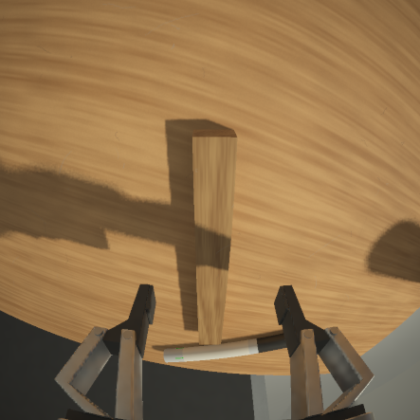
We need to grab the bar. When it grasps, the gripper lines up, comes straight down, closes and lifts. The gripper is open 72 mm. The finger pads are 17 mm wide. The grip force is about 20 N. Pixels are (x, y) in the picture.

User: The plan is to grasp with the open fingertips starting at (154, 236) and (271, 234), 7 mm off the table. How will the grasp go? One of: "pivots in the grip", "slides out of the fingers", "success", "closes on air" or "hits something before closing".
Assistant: success
